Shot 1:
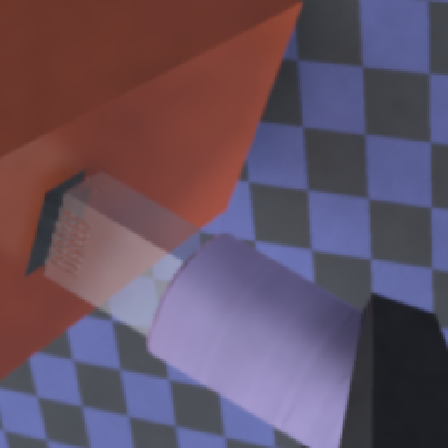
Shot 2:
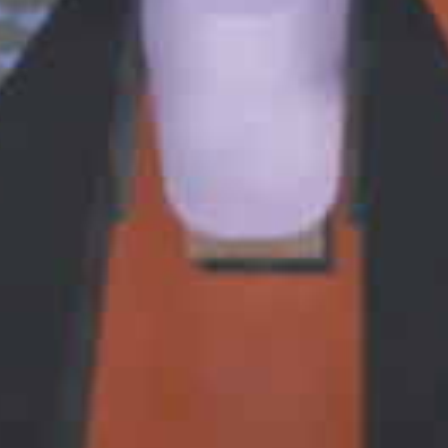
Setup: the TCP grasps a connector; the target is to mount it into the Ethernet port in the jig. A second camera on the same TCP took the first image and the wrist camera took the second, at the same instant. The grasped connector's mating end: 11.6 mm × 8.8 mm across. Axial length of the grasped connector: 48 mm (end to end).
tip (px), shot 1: (70, 221)
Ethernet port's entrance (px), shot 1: (55, 223)
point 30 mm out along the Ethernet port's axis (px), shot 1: (284, 364)
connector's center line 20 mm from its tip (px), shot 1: (224, 313)
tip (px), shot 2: (256, 222)
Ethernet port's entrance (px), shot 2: (265, 235)
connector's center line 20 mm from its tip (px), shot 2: (251, 129)
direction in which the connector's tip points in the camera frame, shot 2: [-0.04, 0.51, 0.86]
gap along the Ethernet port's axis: 1.4 mm
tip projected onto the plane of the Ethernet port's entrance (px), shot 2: (256, 228)
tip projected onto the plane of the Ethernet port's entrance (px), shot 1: (60, 215)
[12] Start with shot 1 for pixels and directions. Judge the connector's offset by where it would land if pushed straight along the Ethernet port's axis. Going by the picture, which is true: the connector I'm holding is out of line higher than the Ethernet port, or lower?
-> higher
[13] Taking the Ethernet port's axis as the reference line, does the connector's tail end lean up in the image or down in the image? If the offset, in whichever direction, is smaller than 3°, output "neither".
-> neither
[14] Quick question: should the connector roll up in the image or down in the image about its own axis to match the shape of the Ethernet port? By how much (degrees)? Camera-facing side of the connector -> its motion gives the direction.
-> 1° down
